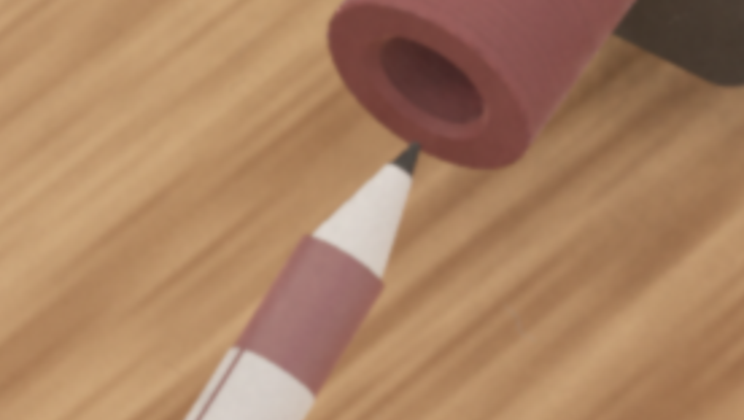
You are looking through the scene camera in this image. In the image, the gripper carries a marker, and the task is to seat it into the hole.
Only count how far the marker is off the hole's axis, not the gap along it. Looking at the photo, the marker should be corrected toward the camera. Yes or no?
No

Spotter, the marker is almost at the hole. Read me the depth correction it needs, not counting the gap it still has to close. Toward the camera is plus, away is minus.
-1.3 mm

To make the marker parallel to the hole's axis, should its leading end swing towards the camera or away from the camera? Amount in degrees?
14° away

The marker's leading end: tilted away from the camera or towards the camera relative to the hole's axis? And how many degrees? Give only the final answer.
14° towards
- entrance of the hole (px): (426, 88)
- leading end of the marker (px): (417, 143)
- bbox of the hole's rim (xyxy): [373, 43, 478, 131]
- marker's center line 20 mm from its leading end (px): (332, 278)
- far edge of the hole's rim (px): (408, 112)
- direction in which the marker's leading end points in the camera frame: [0.52, -0.84, 0.17]
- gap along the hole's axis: 7.8 mm
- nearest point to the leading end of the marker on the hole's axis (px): (393, 132)
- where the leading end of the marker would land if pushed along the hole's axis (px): (450, 99)
